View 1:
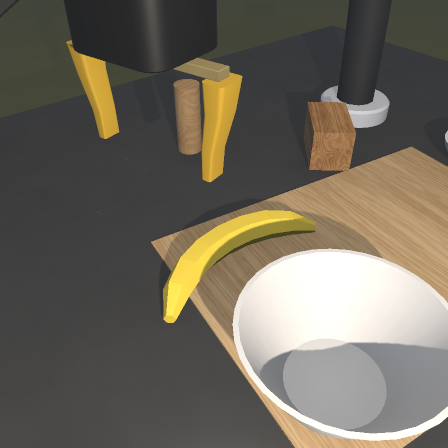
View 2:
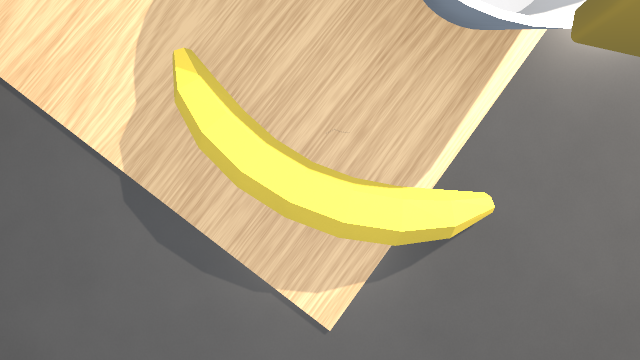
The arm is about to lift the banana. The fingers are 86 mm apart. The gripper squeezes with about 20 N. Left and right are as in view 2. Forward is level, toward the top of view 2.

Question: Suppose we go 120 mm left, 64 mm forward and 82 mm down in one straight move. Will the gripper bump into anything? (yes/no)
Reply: no
